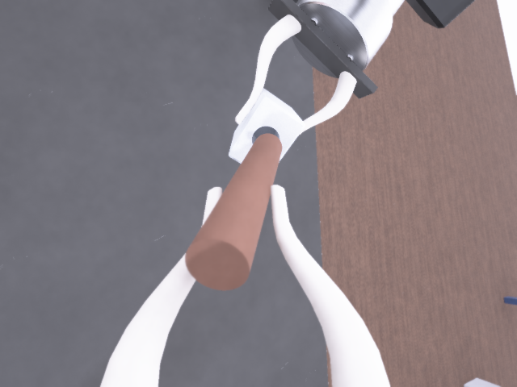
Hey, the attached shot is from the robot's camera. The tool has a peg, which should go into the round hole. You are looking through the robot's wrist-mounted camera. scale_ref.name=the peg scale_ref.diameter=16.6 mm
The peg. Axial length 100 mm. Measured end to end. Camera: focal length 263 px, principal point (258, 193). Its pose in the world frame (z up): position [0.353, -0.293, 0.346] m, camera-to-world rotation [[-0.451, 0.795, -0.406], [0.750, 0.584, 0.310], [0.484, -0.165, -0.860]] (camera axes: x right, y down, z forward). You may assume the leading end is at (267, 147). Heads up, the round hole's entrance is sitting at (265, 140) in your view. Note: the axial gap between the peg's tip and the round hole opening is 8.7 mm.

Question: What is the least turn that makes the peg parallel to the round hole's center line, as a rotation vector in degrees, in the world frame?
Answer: [-5, -7, 5]
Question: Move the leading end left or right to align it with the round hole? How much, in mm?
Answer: 0.5 mm left
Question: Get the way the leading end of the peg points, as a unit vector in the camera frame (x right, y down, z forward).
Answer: [0.16, -0.45, 0.88]
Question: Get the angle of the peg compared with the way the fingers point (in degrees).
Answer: 20
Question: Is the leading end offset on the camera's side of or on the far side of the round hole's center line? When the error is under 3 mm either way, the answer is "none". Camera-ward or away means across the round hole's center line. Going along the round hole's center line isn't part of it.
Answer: none
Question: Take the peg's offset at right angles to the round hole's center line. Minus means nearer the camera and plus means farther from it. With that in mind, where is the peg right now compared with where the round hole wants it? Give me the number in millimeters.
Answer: +2.1 mm
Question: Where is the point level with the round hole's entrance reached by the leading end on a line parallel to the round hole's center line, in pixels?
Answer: (267, 143)
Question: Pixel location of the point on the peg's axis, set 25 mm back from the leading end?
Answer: (261, 162)
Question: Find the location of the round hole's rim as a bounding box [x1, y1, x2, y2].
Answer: [251, 126, 279, 153]
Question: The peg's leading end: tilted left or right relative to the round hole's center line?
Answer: right
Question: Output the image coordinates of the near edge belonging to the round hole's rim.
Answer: (263, 126)
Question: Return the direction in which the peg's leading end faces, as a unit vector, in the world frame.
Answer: [-0.79, 0.13, -0.60]
